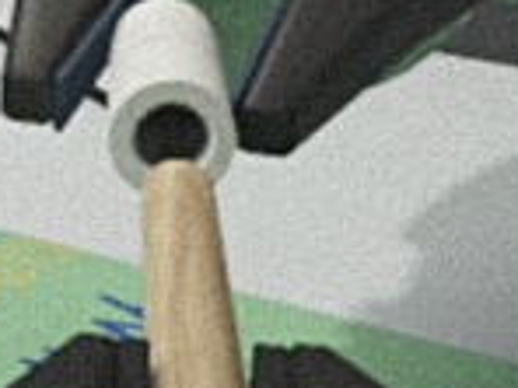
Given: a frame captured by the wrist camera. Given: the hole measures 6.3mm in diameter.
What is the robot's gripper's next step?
It's lined up and straight, so guide it straight in.
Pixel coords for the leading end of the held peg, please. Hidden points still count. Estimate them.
[177, 196]
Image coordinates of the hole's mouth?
[172, 141]
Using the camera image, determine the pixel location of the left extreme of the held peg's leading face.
[139, 200]
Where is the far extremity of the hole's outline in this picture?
[175, 177]
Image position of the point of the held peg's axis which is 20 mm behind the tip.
[186, 291]
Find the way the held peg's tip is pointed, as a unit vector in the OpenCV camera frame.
[0.03, -0.29, 0.96]
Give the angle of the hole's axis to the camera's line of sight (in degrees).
16
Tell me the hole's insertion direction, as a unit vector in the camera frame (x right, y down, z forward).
[0.03, -0.29, 0.96]
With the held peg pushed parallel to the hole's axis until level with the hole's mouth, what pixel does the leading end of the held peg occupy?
[172, 141]
